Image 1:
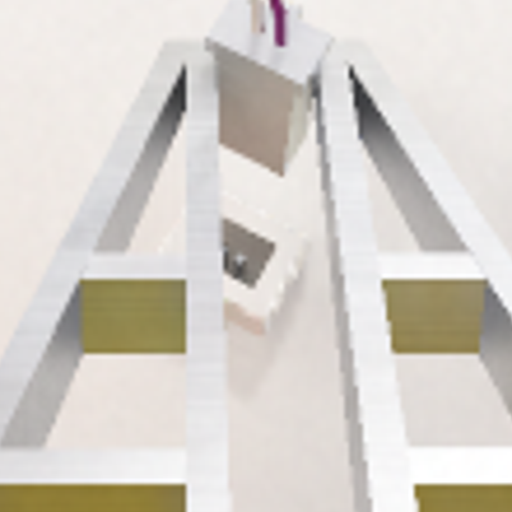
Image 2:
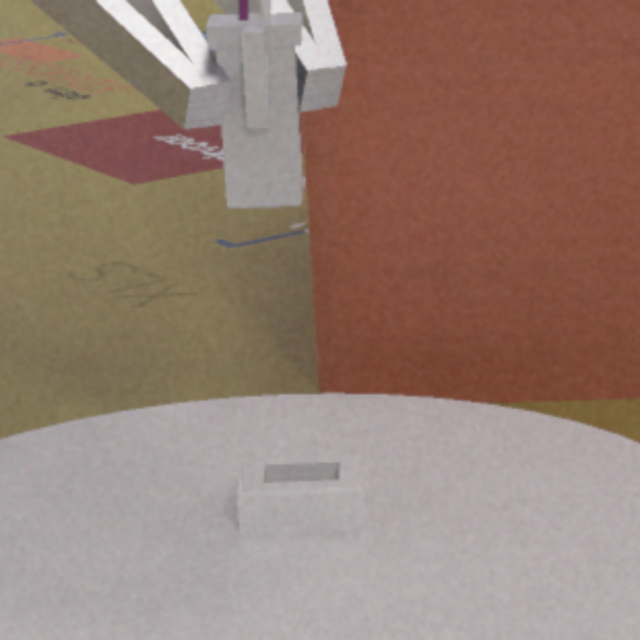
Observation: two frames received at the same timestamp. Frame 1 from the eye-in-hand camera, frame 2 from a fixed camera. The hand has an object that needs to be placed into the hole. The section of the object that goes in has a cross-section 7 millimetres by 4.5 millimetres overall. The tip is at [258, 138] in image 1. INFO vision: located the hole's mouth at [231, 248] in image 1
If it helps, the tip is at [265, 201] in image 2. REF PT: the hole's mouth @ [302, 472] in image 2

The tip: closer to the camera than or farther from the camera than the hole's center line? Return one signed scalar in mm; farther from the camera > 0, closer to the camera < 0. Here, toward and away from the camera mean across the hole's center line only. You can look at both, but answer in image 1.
-1
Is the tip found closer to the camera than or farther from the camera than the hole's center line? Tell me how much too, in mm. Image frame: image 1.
closer, 1 mm
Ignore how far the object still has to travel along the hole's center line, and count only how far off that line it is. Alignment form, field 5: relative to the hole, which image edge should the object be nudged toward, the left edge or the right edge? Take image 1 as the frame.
Left edge
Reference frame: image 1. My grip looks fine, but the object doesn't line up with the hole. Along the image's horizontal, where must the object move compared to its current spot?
To the left of it.
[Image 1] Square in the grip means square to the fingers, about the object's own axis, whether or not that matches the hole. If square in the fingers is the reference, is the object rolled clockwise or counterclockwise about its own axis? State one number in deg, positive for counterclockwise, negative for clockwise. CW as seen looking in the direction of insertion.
-29
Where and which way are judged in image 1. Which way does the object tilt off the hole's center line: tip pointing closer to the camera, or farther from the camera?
closer
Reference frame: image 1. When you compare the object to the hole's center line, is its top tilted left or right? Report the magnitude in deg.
right, 1°
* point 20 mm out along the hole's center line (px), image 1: [236, 167]
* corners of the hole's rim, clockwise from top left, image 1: [210, 209], [277, 245], [253, 289], [185, 252]
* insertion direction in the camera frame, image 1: [0.00, 0.57, 0.82]
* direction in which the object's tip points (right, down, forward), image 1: [-0.02, 0.61, 0.79]
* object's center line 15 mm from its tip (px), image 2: [256, 43]
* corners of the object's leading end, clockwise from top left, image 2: [230, 195], [303, 193], [301, 207], [227, 209]
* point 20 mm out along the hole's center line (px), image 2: [289, 278]
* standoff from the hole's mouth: 28 mm
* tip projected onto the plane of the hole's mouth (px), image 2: [284, 473]
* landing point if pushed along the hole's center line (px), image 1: [248, 255]
